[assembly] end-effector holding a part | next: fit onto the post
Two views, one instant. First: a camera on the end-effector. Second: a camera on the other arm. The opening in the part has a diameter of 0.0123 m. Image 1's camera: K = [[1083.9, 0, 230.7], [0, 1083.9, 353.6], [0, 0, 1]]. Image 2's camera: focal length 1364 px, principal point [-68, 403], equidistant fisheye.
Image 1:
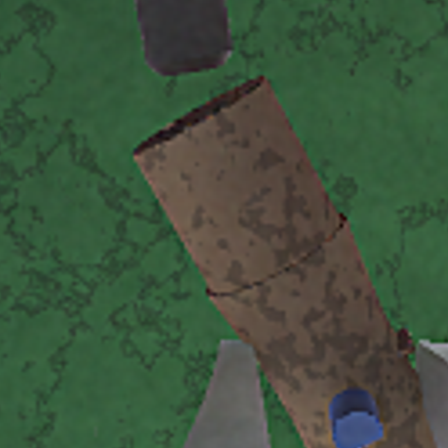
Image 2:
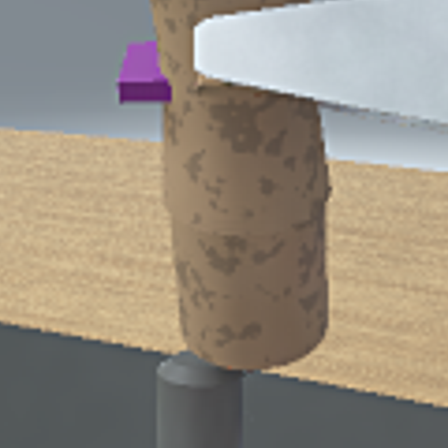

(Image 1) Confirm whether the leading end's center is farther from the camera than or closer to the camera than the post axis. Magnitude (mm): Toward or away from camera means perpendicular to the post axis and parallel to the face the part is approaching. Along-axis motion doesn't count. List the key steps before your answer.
Image 1: leading end at [197, 114], post at [192, 71]
Image 2: leading end at [254, 325], post at [200, 358]
Let g be the gap along the axis, d the offset away from image 1's camera, and s the offset to the right in image 1
s ≈ -0.3 mm
In image 1 it looks 5.5 mm out along the axis: 1.0 g - 0.05 d = 5.5
In image 2 it looks 7.3 mm across the axis (right is positive): -0.98 d - 0.19 s = 7.3
Solving: g = 5.1 mm, d = -7.4 mm
Answer: closer, 7.4 mm
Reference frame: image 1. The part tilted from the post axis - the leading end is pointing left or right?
left
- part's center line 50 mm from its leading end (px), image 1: [368, 422]
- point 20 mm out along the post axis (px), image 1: [217, 214]
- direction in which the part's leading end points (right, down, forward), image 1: [-0.48, -0.83, -0.29]
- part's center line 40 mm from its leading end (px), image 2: [236, 57]
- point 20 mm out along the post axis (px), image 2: [200, 216]
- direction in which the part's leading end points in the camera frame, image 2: [0.18, 0.77, 0.62]
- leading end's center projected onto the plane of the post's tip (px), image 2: [253, 361]
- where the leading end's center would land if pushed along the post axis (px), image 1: [190, 74]
